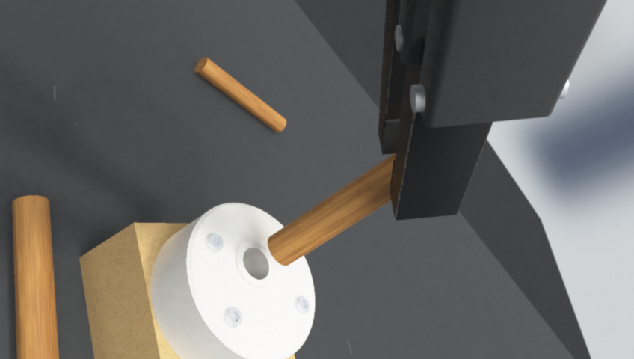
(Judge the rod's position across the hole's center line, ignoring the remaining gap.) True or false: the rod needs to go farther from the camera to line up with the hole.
True

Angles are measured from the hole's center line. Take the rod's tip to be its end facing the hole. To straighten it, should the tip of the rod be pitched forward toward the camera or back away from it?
The tip should be pitched back away from the camera.

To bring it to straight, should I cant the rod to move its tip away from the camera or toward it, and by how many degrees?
Tip away from the camera, 11°

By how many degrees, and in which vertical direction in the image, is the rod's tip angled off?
4° down

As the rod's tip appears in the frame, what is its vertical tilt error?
Tip tilted down
